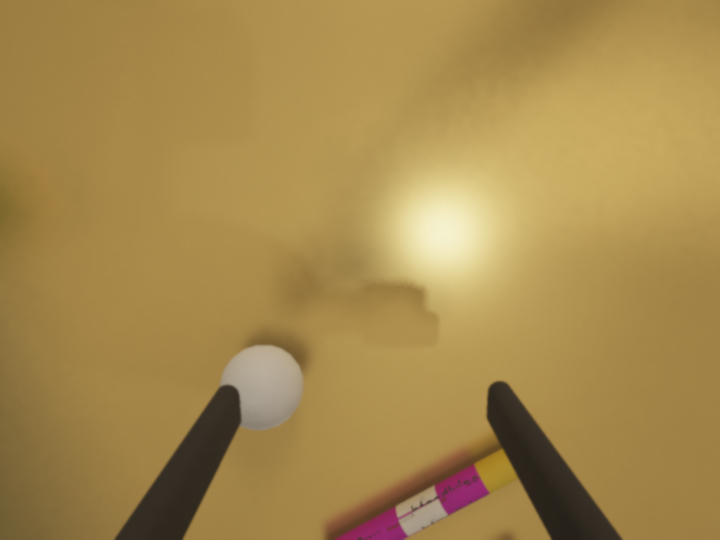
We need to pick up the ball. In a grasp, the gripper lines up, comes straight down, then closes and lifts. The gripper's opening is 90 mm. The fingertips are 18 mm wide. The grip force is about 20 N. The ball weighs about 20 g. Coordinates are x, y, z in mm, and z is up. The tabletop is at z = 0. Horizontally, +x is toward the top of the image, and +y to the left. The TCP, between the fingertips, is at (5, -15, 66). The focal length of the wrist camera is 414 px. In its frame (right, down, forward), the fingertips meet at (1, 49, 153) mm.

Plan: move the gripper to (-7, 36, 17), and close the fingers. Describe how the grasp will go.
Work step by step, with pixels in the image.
Open fingertips: (168, 375) and (351, 373)
Their height above the table: 17 mm
Way in: clear.
The fingers overlap it by 22 mm from their tips.
Width at the pads: 39 mm
Once gripped, the pads press on it head-on.
Weight: about 20 g
Center of mass: (262, 386), 5 mm horizontally from the middle of where it's gripped
The pads can hold that.
Answer: It's held firmly, and lifts cleanly.

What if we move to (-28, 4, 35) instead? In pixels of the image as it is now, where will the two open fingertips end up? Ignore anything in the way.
(224, 435) and (420, 432)

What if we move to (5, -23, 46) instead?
(274, 379) and (489, 376)
